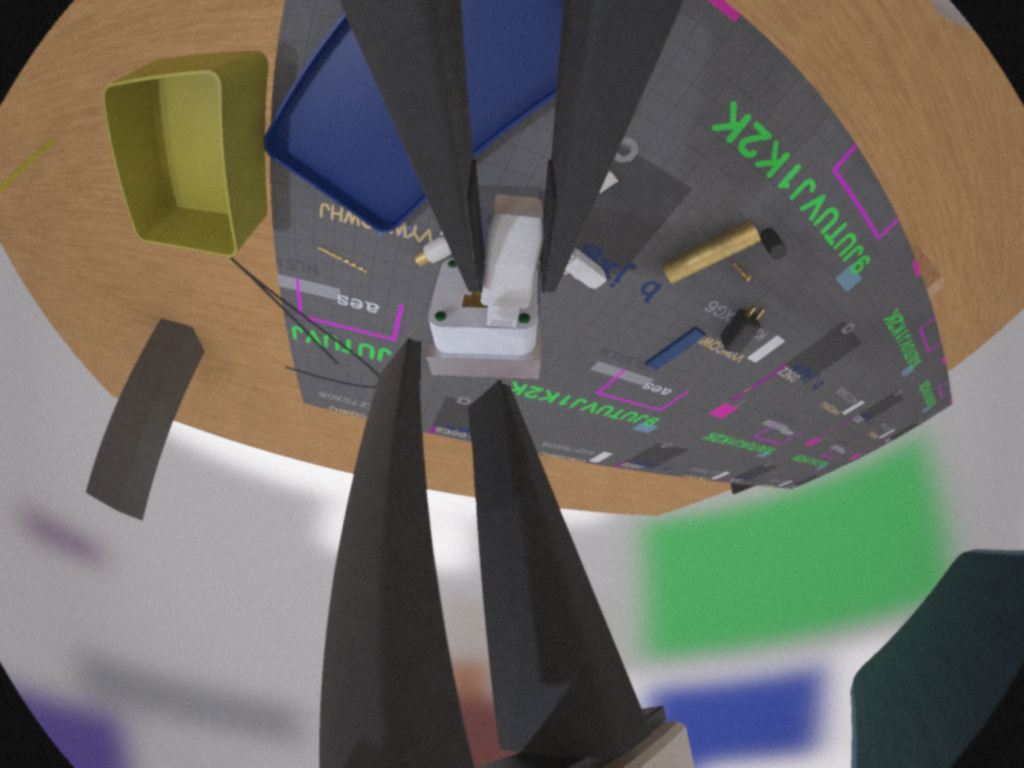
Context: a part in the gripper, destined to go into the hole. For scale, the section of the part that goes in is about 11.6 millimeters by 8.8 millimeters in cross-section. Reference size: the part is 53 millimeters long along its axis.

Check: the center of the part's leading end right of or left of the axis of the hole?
right

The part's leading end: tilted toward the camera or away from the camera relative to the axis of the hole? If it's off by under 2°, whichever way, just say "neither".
neither

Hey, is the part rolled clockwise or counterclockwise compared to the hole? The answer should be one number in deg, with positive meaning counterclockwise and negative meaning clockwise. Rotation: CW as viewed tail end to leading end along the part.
2

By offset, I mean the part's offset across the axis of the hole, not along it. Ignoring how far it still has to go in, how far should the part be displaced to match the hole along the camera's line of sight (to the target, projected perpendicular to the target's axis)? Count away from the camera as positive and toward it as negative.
+12.6 mm

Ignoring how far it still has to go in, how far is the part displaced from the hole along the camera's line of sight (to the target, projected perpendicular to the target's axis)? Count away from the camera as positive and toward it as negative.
-12.6 mm

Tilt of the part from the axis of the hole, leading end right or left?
left

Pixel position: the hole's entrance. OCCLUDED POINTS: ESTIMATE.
(477, 301)

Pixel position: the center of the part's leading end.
(501, 320)

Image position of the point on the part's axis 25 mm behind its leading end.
(508, 273)

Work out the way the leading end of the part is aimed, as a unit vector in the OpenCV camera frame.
[-0.12, 0.52, 0.85]

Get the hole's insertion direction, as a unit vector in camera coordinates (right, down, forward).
[-0.01, 0.53, 0.85]

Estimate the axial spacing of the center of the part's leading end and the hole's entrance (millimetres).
0.8 mm

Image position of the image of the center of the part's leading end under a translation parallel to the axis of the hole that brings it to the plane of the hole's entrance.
(501, 321)
